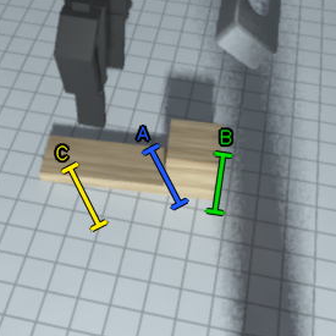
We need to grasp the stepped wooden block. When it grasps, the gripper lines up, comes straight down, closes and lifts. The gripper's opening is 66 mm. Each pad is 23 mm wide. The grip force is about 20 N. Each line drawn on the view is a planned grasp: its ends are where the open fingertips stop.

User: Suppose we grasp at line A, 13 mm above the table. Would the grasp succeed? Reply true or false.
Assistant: false
